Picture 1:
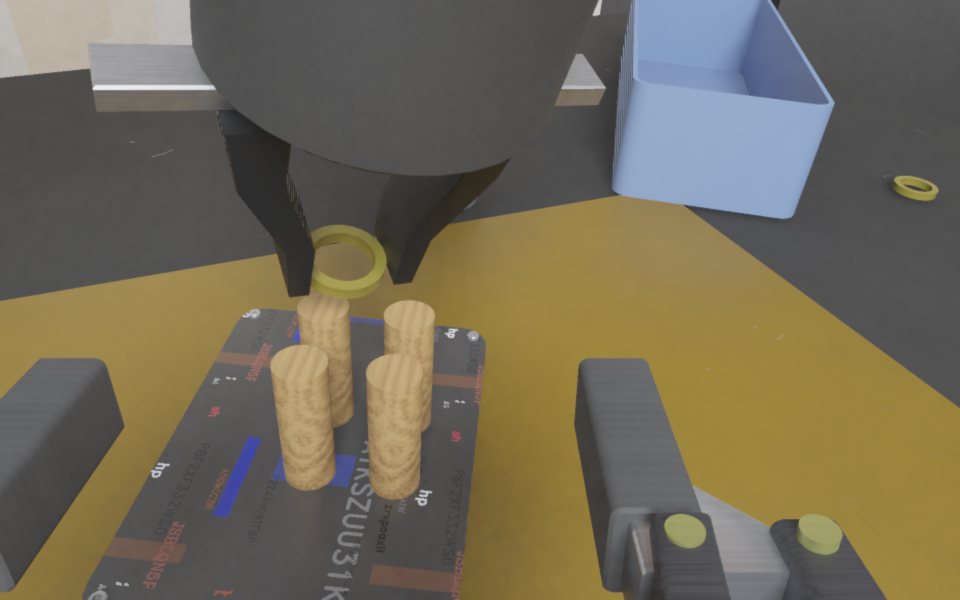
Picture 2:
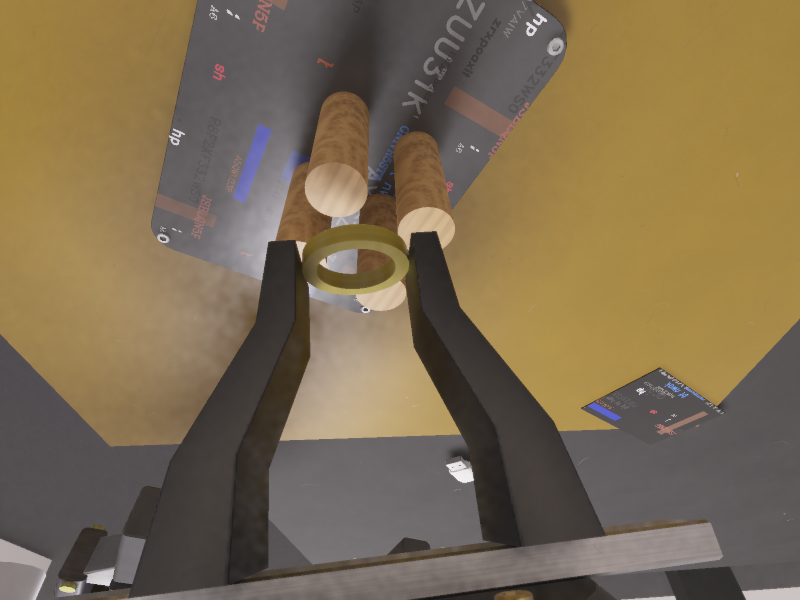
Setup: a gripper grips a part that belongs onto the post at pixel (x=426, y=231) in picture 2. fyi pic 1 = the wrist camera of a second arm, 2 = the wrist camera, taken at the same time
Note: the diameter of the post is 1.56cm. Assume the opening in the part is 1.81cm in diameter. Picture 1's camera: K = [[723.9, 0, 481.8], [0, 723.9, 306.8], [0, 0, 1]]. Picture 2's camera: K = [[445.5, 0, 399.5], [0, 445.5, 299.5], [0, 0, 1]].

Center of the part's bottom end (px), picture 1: (342, 266)
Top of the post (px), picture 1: (409, 315)
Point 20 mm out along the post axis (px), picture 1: (410, 260)
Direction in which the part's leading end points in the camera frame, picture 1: [-0.27, 0.60, 0.76]
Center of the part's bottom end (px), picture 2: (355, 254)
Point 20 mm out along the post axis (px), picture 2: (432, 281)
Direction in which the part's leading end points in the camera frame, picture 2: [-0.11, -0.89, 0.44]
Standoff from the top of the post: 18 mm
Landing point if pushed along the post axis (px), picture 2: (357, 211)
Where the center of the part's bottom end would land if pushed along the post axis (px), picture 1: (344, 314)
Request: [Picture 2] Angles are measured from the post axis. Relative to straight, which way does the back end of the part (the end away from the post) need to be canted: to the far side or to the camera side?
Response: Camera side
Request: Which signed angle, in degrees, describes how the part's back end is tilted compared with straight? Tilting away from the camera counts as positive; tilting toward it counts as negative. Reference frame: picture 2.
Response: +19°
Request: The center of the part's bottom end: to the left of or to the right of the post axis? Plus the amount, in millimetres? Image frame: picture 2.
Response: 18 mm left
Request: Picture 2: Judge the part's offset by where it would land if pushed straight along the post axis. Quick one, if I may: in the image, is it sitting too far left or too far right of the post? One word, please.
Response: left
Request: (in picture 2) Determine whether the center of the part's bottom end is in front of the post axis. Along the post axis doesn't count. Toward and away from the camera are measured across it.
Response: Yes
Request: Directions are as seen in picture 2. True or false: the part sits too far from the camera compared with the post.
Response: False
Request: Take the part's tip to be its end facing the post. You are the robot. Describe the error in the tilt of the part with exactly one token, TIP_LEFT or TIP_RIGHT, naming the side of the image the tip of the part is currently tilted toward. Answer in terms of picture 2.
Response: TIP_LEFT
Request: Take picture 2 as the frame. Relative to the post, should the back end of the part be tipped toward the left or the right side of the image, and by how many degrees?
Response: Toward the left side, 4 degrees
